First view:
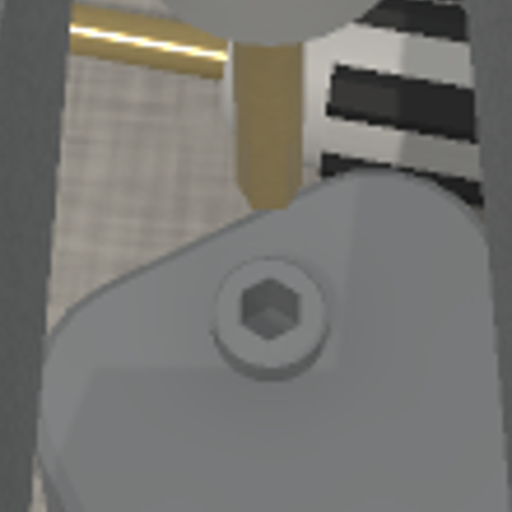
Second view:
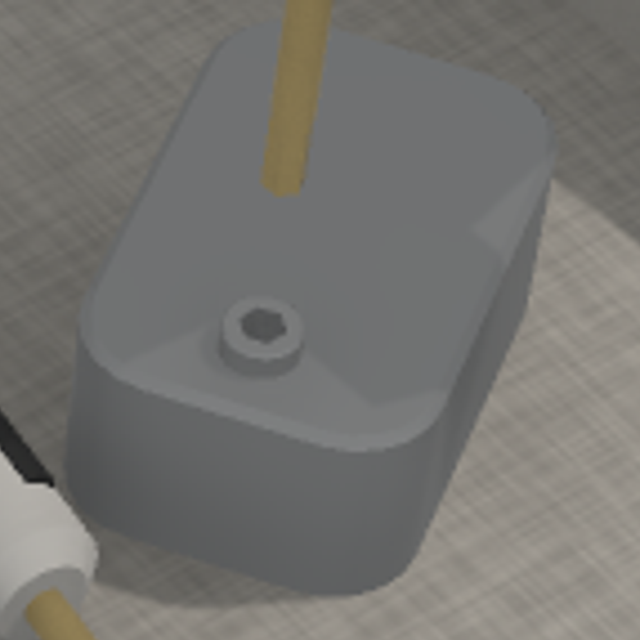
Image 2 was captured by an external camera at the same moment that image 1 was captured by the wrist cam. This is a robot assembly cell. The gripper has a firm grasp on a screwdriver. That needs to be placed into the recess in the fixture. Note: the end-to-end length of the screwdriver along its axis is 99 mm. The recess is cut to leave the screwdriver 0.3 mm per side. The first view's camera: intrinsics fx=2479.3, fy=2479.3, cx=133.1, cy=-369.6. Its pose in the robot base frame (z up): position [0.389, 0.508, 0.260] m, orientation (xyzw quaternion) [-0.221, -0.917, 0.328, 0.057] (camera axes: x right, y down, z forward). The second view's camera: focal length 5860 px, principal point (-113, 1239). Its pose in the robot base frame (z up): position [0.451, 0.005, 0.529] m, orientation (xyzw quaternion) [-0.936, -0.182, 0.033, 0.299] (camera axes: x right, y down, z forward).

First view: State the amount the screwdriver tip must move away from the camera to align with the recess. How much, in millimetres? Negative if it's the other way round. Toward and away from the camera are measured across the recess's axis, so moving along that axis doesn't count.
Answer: -0.2
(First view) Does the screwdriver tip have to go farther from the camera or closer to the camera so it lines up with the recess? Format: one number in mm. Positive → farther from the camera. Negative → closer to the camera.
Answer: -0.2
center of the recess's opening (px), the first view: (269, 309)
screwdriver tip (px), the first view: (269, 185)
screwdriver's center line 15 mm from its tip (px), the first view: (268, 85)
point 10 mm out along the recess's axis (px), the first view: (270, 254)
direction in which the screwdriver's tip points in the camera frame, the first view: [0.04, 0.62, 0.78]
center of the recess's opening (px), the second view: (262, 325)
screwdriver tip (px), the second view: (282, 183)
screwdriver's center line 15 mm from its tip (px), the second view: (298, 77)
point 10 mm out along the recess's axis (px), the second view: (272, 259)
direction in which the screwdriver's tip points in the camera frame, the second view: [-0.05, 0.57, 0.82]
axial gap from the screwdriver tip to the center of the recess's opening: 21.3 mm
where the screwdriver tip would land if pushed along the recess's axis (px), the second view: (262, 326)
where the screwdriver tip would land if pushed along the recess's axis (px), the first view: (268, 306)
